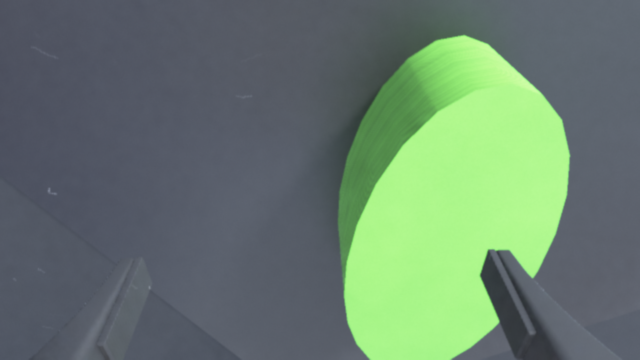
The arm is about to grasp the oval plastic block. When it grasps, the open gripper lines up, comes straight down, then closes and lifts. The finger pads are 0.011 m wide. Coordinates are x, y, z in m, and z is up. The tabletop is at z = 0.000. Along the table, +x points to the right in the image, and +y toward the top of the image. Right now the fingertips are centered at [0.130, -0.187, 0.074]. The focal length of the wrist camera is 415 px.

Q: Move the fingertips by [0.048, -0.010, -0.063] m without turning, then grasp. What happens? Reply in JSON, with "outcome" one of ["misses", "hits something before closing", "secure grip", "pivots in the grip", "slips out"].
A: {"outcome": "secure grip"}

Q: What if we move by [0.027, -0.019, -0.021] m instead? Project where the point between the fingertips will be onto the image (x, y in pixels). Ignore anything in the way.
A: [393, 256]
